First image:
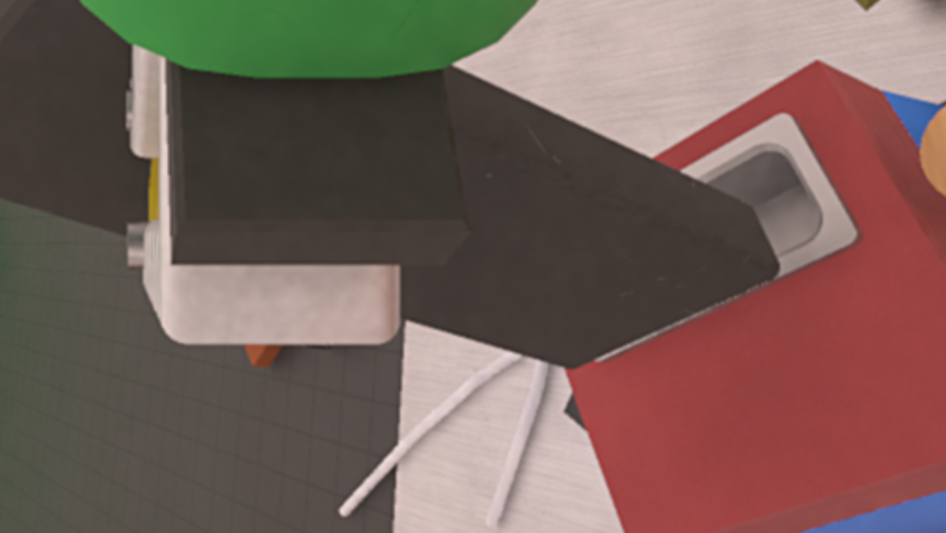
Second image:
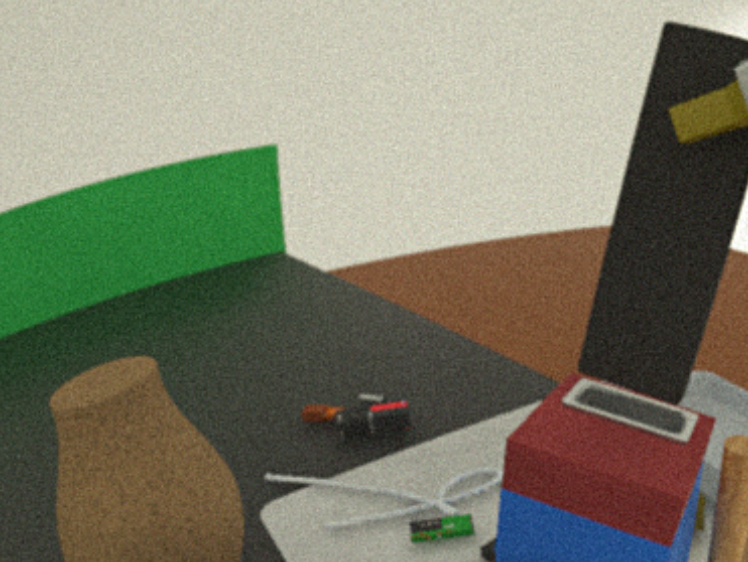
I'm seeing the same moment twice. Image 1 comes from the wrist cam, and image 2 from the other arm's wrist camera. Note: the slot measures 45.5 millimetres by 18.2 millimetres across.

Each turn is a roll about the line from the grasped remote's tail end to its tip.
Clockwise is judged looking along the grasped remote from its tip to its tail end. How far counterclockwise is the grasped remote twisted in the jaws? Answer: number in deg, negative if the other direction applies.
-9
